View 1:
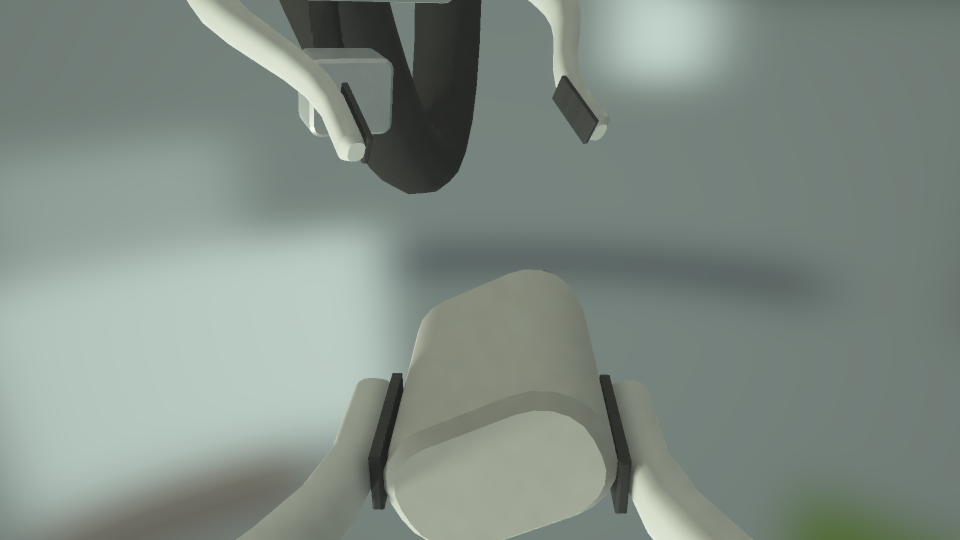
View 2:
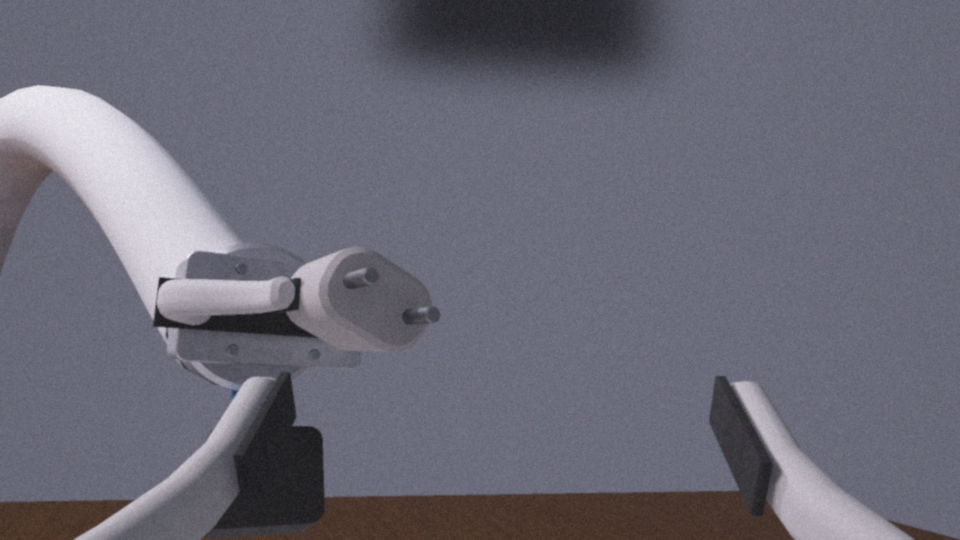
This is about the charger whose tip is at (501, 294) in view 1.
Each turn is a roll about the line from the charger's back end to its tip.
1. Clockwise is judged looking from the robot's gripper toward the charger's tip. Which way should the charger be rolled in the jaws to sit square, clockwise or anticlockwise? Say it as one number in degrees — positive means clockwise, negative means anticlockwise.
25
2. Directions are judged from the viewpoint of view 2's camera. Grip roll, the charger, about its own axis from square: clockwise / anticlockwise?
Clockwise
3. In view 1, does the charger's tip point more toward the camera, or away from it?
Away
